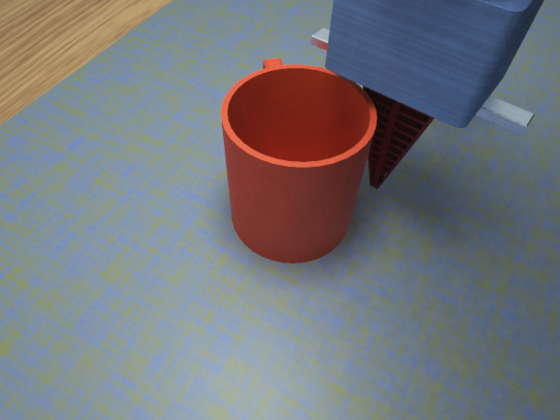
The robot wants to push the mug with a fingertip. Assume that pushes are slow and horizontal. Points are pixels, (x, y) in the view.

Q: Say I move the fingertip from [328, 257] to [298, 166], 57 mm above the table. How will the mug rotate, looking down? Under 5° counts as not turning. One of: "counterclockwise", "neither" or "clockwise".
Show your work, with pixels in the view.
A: In the view, it goes mostly up.
The center of mass is at [291, 168]. Projected to the push's height, it's at [292, 148].
The push's line passes through the center of mass.
Pushing up, through the center of mass, slides it with almost no turn.
Answer: neither
